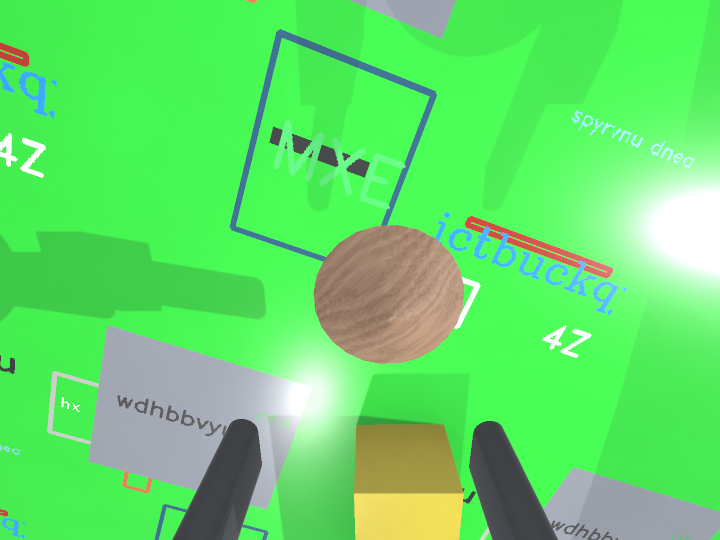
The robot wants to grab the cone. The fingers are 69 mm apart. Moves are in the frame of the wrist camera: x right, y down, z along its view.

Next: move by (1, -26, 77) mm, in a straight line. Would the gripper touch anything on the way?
Yes
